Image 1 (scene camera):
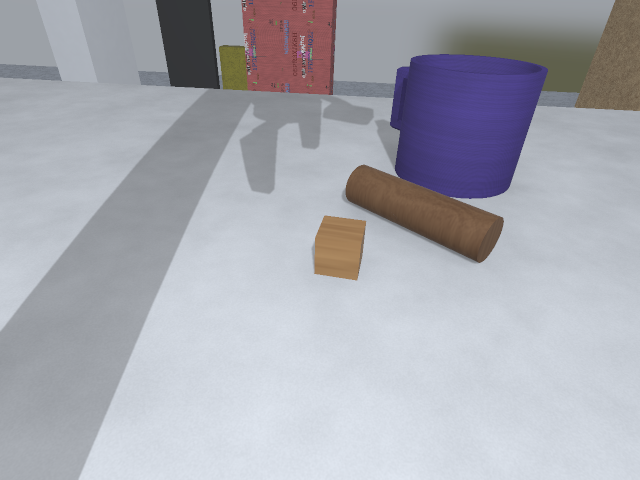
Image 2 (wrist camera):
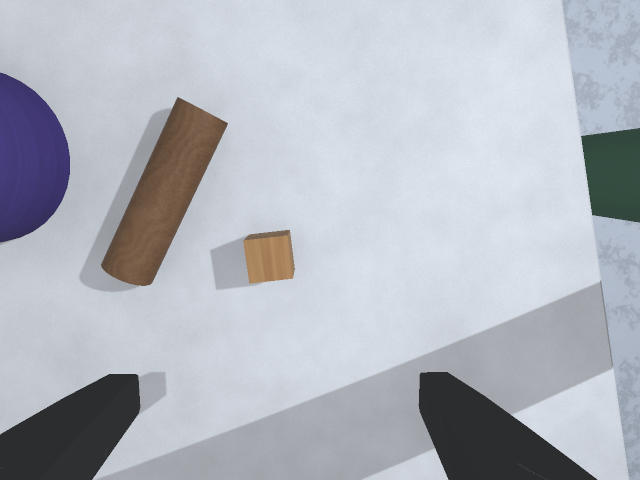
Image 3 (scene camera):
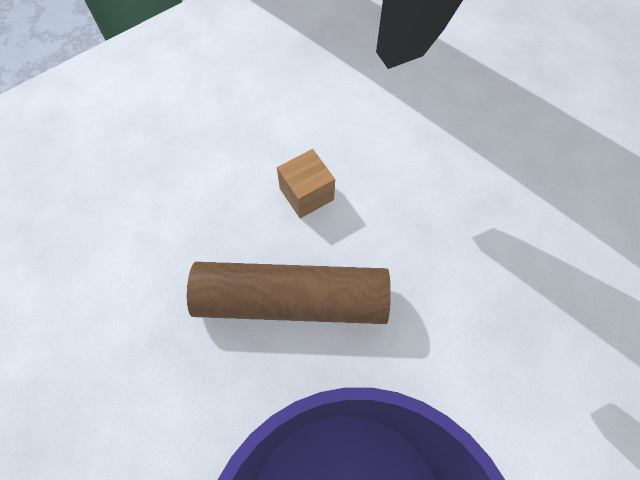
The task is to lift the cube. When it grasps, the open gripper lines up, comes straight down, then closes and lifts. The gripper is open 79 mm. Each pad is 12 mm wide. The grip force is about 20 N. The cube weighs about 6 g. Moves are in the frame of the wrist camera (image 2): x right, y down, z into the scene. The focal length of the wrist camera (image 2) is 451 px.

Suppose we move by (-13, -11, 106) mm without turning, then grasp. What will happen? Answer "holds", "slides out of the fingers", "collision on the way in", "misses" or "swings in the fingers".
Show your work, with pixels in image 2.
Open fingertips: (196, 300) and (349, 299)
Their height above the table: 10 mm
Way in: clear.
Between the pads: nothing. They close 6 mm to the side of it.
Answer: misses

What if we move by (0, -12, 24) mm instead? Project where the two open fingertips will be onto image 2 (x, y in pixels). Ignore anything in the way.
(168, 330) and (403, 329)

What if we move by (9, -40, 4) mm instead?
(174, 247) and (444, 247)

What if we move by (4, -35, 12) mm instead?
(168, 265) and (424, 265)

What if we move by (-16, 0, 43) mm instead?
(141, 353) and (351, 352)
